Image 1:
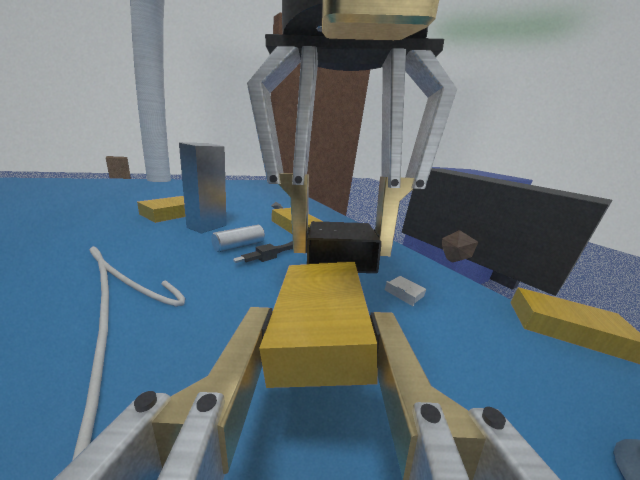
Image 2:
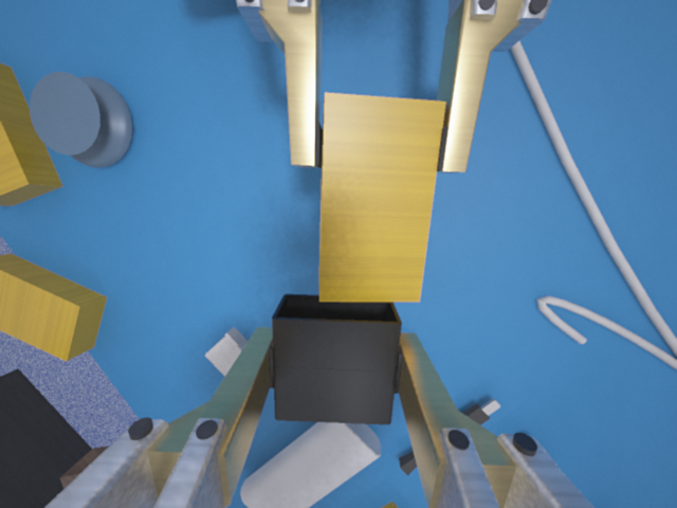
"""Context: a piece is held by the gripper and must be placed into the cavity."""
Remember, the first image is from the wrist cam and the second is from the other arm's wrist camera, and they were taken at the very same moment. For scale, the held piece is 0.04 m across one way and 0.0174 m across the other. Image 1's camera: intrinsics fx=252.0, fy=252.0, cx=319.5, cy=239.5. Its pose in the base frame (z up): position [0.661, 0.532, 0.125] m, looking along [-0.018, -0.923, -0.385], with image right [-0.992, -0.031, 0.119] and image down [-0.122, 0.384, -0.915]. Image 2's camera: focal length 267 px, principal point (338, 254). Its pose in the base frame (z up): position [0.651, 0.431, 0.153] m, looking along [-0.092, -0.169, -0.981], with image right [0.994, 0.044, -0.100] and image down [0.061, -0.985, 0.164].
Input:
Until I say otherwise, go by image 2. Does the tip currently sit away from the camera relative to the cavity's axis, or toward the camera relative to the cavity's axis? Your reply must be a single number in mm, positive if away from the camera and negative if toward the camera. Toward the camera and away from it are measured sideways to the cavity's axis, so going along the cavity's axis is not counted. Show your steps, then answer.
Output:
Image 2: tip at (366, 293), cavity at (337, 307)
Image 1: tip at (322, 276), cavity at (343, 256)
Let g be the gap along the axis, d the offset away from image 2's camera, and s the offset to the right in image 2
s ≈ 11.2 mm
In image 2 it looks 6.4 mm out along the axis: 0.9 g + 0.43 d - 0.03 s = 6.4
In image 1 it looks 10.2 mm out along the axis: 0.37 g + 0.89 d - 0.27 s = 10.2
Solving: g = 0.5 mm, d = 14.7 mm
So: +14.7
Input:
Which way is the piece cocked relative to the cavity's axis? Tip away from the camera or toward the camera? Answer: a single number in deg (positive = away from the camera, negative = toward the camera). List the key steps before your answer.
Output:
If it were straight, the piece would be seen about 68° from end-on
It's seen about 67° from end-on
Its tail end leans 68 - 67 = 1° toward the camera, so its tip points away from the camera
So: +1
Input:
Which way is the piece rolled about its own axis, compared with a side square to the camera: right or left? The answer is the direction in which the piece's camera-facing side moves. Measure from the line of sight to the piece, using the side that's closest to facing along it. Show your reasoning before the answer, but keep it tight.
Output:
Across its tip, its midline runs from (319, 292) to (412, 293)
Square to the camera, that would run from (319, 288) to (414, 297)
So it's rolled about 12° right
So: Right
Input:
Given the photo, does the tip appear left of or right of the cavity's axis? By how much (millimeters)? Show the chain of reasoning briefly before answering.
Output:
Tip at (366, 293), cavity at (337, 307)
Gap along the axis ≈ 0.3 mm
Pushed straight in, it lands at (366, 293)
Its miss has a component of 28.1 px right
Scale that way ≈ 2.51 px/mm
Offset = 28.1 / 2.51 = 11.2 mm
So: Right, 11.2 mm
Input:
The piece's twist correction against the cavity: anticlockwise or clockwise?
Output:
The twist correction is clockwise.
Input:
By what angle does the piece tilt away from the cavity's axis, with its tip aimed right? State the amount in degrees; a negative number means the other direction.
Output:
0
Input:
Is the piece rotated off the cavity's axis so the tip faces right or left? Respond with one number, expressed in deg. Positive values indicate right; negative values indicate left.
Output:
0
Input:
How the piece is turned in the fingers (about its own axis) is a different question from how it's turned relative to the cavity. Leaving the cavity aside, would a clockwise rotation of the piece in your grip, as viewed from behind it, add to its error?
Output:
No
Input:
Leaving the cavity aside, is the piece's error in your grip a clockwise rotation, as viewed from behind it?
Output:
No
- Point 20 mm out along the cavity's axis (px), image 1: (345, 269)
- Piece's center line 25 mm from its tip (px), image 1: (321, 297)
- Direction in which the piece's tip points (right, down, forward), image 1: [0.03, -0.30, 0.95]
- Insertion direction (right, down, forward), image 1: [0.02, -0.31, 0.95]
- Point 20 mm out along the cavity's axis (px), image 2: (339, 255)
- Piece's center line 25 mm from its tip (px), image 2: (370, 234)
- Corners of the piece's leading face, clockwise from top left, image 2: (318, 285), (405, 285), (419, 302), (319, 301)
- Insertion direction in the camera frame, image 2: [-0.04, 0.97, 0.25]
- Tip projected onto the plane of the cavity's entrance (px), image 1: (322, 276)
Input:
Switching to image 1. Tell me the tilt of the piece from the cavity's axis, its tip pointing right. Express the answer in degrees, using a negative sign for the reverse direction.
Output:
0
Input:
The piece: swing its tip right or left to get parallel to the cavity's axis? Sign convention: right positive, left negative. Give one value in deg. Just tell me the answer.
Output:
0
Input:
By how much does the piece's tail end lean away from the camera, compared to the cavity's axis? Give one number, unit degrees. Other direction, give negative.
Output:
0
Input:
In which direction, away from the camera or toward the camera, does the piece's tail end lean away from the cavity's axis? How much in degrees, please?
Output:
0 degrees
